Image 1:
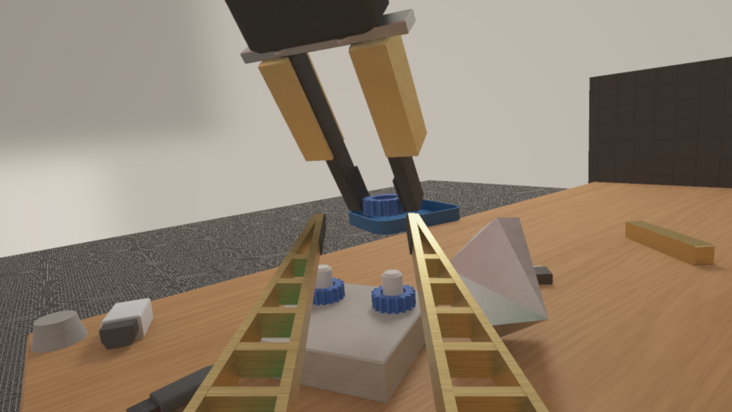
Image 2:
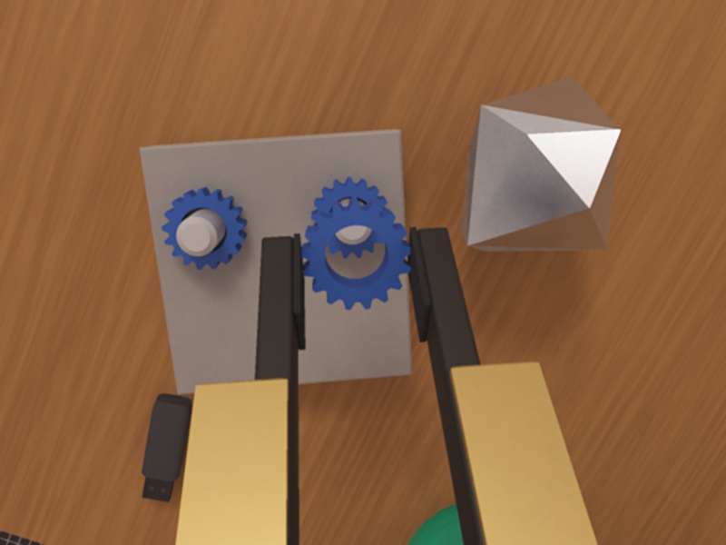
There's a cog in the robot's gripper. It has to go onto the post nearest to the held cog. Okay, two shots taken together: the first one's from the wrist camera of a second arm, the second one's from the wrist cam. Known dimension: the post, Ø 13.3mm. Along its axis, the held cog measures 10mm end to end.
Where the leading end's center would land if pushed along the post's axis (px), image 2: (349, 225)
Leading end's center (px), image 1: (386, 212)
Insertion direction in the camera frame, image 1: [0.08, 0.98, 0.17]
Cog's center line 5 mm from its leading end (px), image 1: (385, 204)
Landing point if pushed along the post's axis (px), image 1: (390, 271)
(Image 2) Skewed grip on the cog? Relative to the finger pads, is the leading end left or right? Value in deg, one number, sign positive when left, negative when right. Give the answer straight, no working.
0
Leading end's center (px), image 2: (354, 249)
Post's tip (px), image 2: (352, 226)
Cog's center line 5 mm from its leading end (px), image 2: (355, 253)
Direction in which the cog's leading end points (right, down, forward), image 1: [0.08, 0.98, 0.17]
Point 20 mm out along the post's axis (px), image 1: (389, 241)
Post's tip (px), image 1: (391, 271)
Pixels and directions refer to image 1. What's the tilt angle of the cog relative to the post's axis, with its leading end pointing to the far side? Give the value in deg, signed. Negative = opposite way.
0
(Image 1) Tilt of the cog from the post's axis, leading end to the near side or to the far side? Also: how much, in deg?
0°
